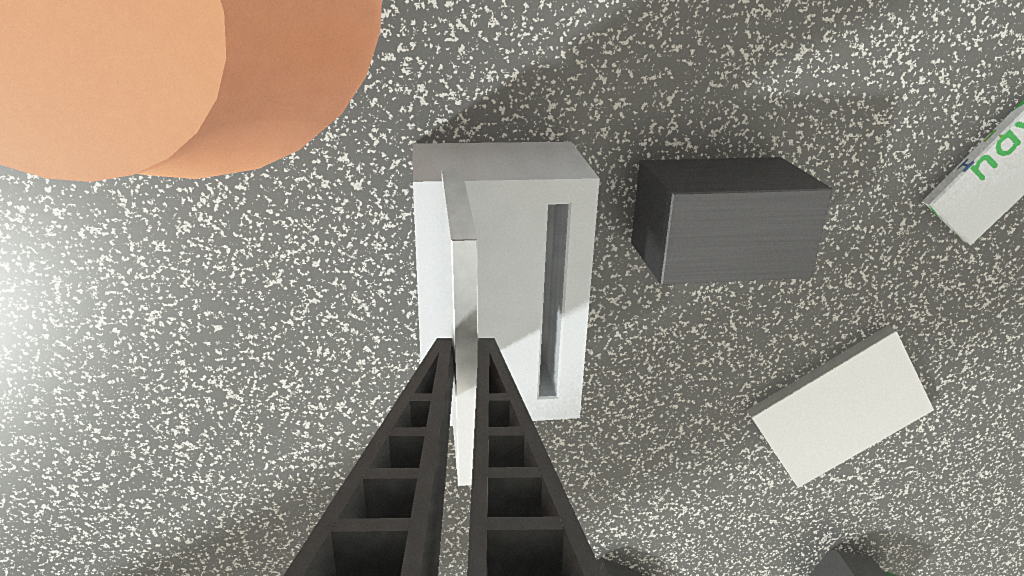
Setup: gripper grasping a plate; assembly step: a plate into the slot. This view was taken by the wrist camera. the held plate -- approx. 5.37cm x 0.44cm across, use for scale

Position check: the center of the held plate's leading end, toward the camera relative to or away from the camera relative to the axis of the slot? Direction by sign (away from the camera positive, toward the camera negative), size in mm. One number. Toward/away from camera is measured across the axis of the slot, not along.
-15.7

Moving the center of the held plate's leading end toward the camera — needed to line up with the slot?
no

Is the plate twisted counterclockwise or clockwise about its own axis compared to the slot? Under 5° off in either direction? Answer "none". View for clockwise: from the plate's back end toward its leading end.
none

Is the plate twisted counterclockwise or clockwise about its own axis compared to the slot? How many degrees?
counterclockwise, 0.6°

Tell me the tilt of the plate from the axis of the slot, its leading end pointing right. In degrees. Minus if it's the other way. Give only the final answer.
0.0

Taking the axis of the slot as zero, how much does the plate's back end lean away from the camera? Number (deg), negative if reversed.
-0.1

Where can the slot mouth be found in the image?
[553, 308]

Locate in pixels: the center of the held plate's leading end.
[454, 277]

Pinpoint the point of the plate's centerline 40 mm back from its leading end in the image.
[466, 370]

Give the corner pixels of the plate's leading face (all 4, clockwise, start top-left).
[441, 167], [461, 166], [465, 371], [448, 372]

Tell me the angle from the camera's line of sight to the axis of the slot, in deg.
30.5°

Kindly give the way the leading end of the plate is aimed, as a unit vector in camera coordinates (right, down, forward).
[-0.13, -0.45, 0.88]

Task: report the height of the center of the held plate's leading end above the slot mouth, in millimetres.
1.1 mm

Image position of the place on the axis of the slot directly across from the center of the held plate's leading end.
[553, 310]

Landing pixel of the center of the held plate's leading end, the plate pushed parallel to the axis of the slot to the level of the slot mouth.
[454, 275]
